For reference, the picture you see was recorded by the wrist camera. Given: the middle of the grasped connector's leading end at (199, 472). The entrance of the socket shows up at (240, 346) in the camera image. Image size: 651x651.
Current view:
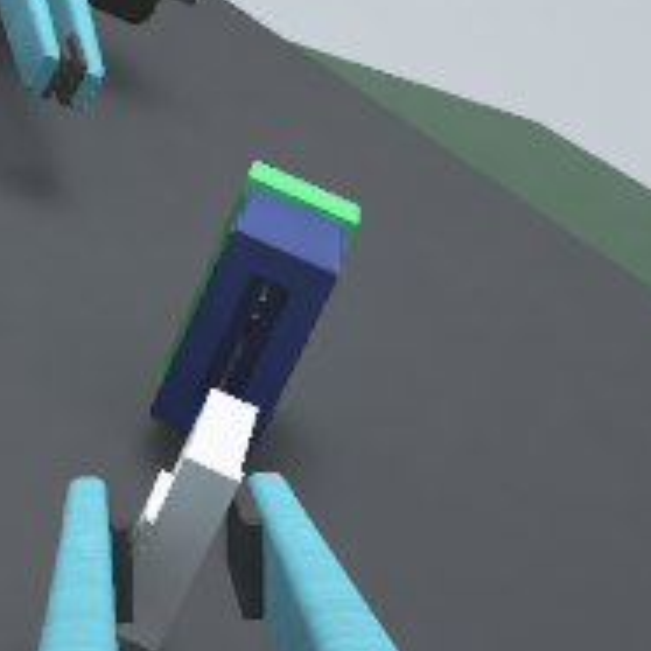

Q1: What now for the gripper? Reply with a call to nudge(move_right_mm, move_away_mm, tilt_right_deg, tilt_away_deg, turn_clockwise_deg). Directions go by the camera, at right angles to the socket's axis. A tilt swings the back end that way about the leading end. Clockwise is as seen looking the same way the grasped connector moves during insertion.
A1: nudge(0.0, -0.1, 0, -4, 0)
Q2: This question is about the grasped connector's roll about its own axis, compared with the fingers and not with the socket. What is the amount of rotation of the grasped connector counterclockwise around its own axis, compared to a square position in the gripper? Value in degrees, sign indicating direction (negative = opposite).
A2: -23
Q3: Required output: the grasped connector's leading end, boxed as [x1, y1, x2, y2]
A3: [143, 387, 257, 554]
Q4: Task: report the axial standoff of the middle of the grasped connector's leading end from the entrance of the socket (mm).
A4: 45.8 mm
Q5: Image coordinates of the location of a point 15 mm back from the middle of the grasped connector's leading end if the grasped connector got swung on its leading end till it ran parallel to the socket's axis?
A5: (180, 529)
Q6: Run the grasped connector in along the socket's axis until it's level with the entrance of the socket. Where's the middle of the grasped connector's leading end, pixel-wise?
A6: (240, 347)
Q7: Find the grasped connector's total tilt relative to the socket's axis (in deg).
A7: 4°
